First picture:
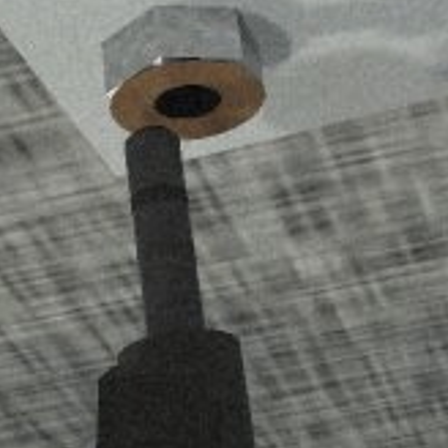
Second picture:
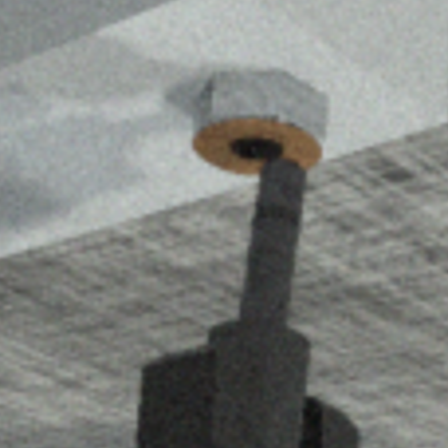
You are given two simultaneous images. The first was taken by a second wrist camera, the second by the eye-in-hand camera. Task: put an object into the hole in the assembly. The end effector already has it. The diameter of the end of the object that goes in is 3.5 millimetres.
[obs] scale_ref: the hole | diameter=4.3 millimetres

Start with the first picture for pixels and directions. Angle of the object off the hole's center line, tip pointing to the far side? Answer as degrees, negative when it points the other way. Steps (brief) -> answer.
If it were straight, the object would be seen about 61° from end-on
It's seen about 65° from end-on
Its tail end leans 65 - 61 = 4° to the far side, so its tip points to the near side
Answer: -4
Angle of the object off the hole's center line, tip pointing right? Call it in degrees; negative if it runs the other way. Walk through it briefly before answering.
Tip at (150, 133)
10 mm back along its center line: (170, 286)
If it were straight, that would be at (165, 282)
The difference has a component of 4.4 px right
At about 16.79 px/mm, that's 4.4 / 16.79 = 0.3 mm
Its tail end leans asin(0.3 / 10) = 2° that way, so its tip points left
Answer: -2
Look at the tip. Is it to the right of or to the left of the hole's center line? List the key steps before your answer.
Tip at (150, 133), hole at (187, 101)
Gap along the axis ≈ 1.9 mm
Pushed straight in, it lands at (147, 107)
Its miss has a component of 39.9 px left
Scale that way ≈ 15.86 px/mm
Offset = 39.9 / 15.86 = 2.5 mm
Answer: Left
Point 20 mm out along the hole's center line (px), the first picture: (222, 407)
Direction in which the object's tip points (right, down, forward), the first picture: [-0.12, -0.82, 0.56]
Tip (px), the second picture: (284, 165)
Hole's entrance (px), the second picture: (257, 148)
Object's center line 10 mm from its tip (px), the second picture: (267, 289)
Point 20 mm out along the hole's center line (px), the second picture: (236, 405)
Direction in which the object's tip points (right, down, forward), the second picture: [0.13, -0.78, 0.61]
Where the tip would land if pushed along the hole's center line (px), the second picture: (286, 142)
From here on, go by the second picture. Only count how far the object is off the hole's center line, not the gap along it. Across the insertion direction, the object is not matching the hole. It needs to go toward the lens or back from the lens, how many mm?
Back from the lens, 1.4 mm.
